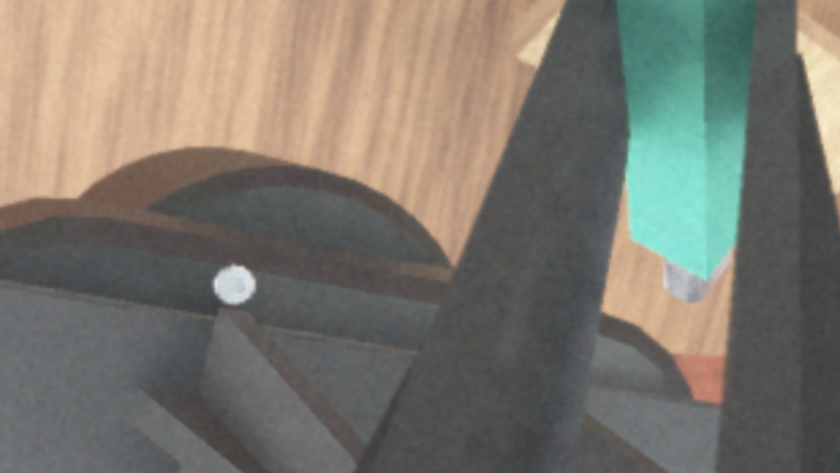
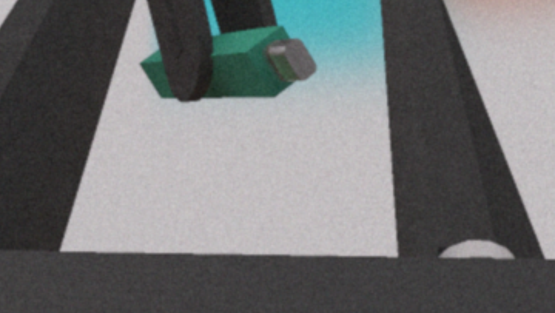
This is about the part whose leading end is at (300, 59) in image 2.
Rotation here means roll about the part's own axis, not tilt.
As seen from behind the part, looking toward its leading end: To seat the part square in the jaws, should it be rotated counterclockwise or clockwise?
Counterclockwise
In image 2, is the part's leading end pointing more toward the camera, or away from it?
Toward
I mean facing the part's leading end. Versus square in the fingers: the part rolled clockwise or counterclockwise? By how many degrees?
31° counterclockwise
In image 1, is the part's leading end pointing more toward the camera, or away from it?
Away
